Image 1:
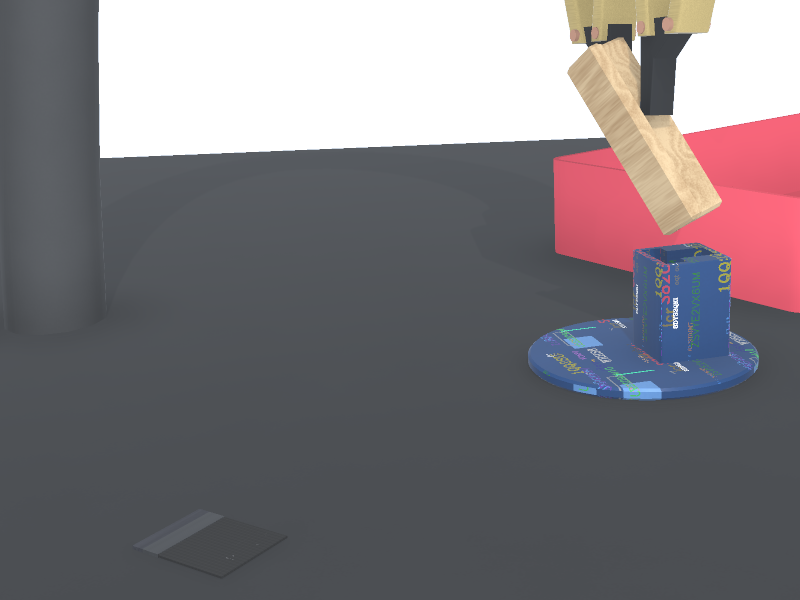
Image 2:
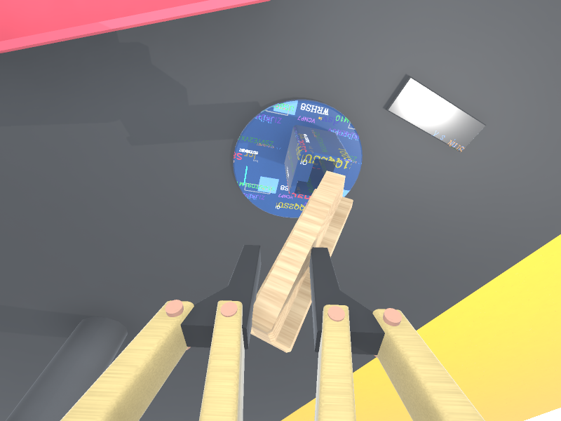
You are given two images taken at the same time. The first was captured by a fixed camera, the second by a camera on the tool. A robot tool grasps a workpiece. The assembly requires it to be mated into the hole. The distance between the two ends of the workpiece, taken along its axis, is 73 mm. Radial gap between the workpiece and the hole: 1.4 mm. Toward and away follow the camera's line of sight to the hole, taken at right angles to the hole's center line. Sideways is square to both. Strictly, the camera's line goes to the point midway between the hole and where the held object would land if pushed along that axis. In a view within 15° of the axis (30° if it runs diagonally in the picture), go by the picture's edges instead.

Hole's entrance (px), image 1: (681, 253)
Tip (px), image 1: (698, 218)
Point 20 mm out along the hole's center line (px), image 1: (681, 200)
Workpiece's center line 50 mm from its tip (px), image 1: (627, 101)
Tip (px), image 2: (335, 186)
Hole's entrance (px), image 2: (319, 179)
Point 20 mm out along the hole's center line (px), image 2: (327, 200)
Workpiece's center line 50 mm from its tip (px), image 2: (290, 276)
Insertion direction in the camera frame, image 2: [-0.06, -0.59, 0.80]
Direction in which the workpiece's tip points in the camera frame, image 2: [0.44, -0.72, 0.54]
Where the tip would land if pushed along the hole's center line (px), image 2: (329, 172)
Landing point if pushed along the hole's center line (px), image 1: (697, 254)
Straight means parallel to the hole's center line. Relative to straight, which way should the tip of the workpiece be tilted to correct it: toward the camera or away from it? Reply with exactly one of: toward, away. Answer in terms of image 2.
away
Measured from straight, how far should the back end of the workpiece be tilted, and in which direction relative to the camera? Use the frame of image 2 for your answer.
3.7°, toward the camera
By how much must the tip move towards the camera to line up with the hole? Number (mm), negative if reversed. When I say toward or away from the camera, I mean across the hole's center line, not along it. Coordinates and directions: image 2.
-2
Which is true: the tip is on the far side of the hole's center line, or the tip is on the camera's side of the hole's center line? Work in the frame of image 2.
Camera's side
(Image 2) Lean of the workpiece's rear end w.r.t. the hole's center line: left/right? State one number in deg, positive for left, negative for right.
33.7
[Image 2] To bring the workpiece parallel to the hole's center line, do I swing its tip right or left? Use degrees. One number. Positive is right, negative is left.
-33.7
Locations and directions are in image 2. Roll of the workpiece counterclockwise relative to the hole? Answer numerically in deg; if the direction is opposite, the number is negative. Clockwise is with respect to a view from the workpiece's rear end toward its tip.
13.7
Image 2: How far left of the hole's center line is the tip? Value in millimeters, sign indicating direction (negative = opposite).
-6
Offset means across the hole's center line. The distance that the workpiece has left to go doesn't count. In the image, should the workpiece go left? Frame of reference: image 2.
Yes
